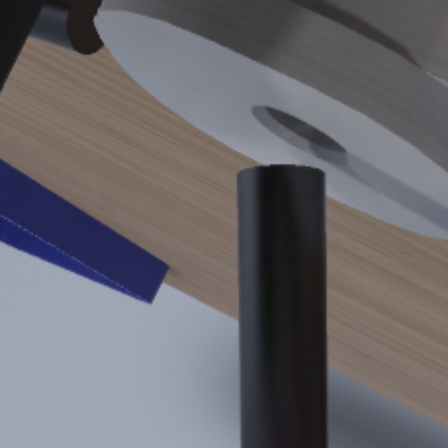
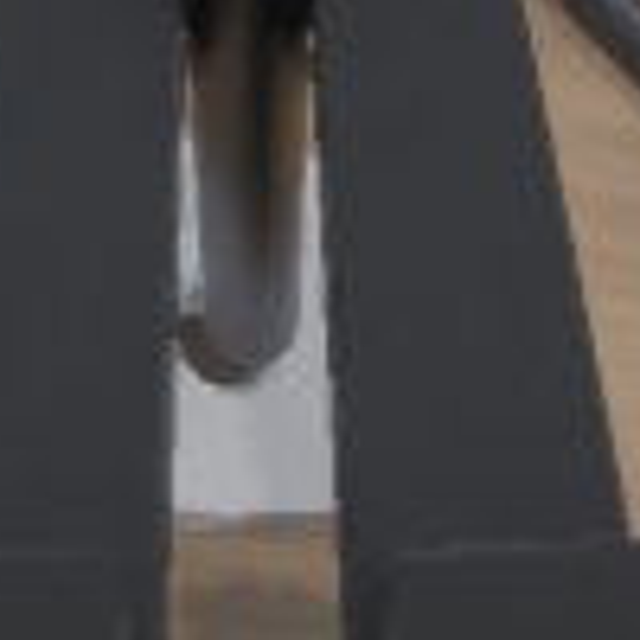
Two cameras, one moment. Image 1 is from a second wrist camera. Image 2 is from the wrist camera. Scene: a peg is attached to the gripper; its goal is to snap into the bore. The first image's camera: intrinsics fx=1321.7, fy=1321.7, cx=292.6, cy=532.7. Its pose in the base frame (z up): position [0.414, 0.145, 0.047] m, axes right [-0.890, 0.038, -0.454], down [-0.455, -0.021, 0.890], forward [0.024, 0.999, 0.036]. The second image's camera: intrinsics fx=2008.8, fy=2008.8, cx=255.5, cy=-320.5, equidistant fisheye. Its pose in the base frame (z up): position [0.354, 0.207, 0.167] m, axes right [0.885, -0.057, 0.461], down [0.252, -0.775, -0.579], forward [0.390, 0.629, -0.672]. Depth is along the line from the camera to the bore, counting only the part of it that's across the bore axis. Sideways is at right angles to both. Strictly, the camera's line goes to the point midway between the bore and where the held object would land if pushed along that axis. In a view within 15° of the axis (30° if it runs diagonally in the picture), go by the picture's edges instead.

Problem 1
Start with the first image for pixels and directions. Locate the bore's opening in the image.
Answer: (302,136)

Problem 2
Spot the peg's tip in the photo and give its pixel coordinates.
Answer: (281,174)

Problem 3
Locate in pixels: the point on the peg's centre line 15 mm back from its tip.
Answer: (283,335)

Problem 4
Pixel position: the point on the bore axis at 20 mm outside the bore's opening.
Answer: (206,327)

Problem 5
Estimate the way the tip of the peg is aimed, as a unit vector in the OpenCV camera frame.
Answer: [-0.01, -1.00, -0.04]

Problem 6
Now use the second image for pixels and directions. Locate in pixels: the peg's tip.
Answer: (251,321)

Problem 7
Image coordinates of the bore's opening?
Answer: (228,337)

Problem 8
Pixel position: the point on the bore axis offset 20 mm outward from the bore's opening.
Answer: (340,255)

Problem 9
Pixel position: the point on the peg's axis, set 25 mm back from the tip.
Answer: (249,199)

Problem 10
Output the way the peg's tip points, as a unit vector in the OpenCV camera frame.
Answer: [0.00, 0.65, 0.76]

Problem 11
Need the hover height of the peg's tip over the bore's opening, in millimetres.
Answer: 4.1

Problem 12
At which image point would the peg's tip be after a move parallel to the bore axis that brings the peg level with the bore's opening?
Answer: (230,336)

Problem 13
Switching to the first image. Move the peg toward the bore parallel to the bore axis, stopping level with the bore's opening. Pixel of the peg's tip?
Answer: (300,135)

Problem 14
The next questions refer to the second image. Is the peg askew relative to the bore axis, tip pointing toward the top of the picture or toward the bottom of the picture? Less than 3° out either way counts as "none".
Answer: down

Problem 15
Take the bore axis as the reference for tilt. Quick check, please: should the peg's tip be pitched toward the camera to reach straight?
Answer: Yes

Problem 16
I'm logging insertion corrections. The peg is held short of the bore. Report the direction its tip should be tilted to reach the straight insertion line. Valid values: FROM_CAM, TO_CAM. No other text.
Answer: TO_CAM
